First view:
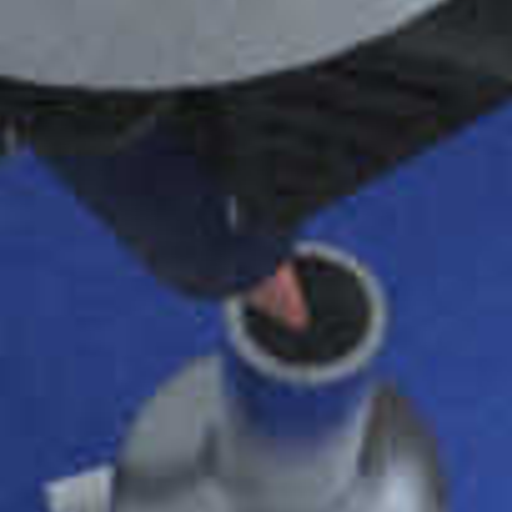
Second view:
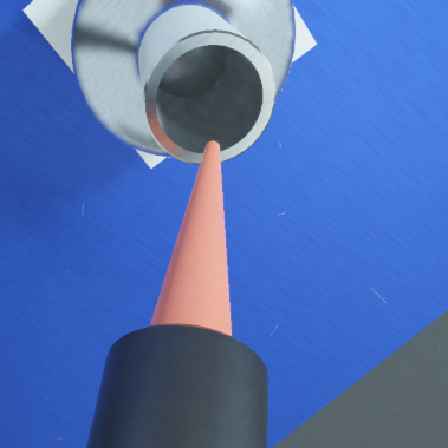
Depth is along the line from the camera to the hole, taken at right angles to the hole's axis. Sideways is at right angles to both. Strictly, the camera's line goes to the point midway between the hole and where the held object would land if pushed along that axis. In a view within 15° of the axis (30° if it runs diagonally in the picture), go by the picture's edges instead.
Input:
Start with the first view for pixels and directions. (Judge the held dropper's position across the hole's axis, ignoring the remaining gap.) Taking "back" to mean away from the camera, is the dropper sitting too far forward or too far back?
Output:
too far forward
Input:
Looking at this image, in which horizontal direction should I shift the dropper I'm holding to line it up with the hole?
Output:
To the right.
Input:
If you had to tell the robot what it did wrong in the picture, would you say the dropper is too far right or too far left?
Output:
I'd say it's too far left.
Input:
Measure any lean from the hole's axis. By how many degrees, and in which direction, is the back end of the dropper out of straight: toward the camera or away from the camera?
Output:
18°, toward the camera
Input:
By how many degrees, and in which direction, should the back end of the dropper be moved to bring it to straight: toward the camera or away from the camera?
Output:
18°, away from the camera
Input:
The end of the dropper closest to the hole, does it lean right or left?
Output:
It leans right.
